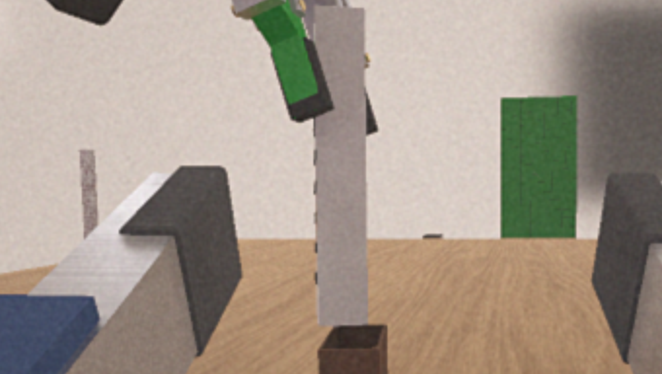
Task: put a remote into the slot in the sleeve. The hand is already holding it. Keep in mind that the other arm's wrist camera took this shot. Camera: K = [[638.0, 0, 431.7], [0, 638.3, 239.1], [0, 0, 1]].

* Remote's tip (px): (340, 319)
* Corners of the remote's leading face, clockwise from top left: (316, 314), (359, 312), (368, 324), (318, 326)
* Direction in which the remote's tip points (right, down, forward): [0.01, 1.00, 0.00]
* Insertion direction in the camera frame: [0.01, 1.00, 0.08]
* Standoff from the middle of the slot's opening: 6.6 mm
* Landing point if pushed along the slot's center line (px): (341, 335)
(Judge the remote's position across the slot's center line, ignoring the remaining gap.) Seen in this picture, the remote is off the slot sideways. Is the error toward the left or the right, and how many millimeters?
Toward the left, 5.6 mm
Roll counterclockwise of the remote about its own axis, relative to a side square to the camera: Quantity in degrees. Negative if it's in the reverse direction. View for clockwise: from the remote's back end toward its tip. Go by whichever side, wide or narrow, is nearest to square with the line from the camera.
3
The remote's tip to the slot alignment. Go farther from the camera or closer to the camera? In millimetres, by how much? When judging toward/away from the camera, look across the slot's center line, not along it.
Can't tell exactly from this view: probably between 6.0 mm closer and 9.0 mm farther. A closer look or another angle would help.
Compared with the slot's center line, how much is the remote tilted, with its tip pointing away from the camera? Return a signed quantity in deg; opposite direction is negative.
-4
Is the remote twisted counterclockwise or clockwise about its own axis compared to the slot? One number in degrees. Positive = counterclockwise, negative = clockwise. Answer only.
11
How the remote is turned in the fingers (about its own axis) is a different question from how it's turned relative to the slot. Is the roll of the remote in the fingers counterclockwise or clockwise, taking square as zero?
Counterclockwise
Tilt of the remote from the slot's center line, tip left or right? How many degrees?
1° left
